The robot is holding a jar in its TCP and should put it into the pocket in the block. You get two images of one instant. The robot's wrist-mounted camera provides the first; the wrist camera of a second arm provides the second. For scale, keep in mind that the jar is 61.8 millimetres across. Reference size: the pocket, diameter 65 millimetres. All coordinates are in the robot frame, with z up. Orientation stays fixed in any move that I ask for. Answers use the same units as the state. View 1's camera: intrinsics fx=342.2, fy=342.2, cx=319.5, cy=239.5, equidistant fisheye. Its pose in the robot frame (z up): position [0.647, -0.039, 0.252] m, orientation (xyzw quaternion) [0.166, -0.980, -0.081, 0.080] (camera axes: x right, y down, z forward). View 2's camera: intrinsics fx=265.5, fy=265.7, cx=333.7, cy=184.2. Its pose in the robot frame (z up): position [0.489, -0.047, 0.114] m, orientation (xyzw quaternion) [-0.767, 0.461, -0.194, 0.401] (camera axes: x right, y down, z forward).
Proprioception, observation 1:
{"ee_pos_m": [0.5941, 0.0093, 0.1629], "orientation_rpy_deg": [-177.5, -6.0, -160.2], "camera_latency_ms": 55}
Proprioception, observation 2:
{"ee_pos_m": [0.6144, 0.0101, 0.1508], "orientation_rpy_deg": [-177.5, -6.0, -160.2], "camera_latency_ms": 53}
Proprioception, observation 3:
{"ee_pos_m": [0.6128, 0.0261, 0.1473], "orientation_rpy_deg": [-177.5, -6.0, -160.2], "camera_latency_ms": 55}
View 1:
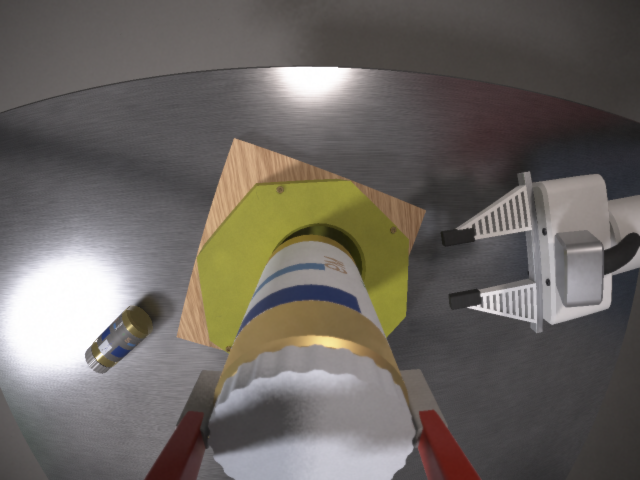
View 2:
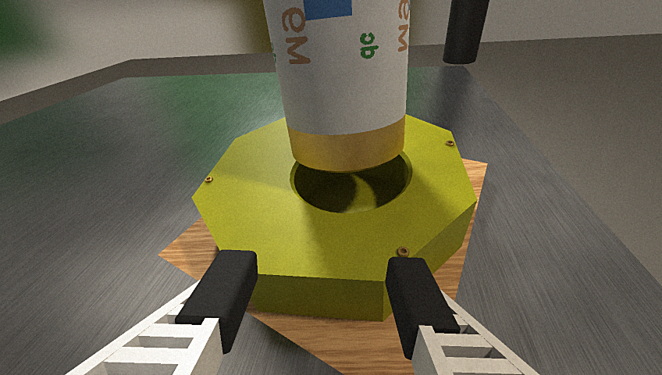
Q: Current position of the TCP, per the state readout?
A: [0.6128, 0.0261, 0.1473]

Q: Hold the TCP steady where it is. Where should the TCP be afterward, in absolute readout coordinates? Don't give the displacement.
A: [0.6128, 0.0261, 0.1473]

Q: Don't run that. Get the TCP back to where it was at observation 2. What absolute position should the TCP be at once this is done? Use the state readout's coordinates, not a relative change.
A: [0.6144, 0.0101, 0.1508]

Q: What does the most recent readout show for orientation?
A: [-177.5, -6.0, -160.2]
